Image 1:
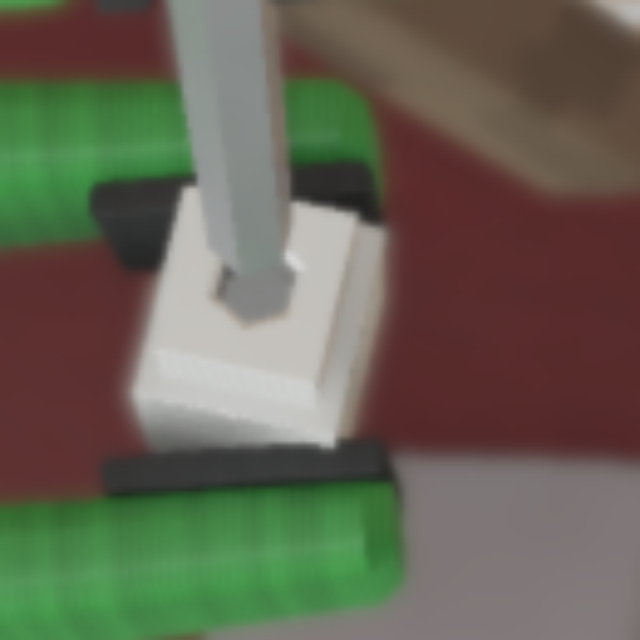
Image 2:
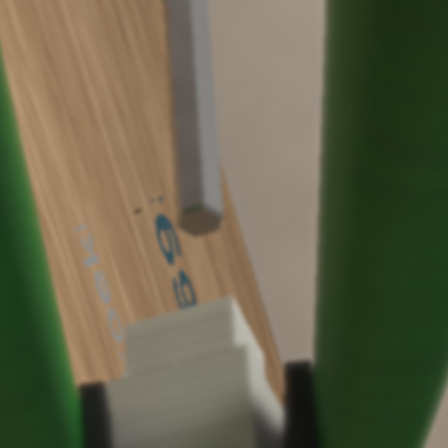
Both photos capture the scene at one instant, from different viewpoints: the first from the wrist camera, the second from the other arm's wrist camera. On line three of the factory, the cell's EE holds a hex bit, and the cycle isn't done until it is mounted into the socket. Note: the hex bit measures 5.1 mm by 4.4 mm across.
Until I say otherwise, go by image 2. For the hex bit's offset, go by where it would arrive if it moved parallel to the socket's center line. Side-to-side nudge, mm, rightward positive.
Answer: -1.2 mm
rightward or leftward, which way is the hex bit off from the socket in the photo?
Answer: rightward
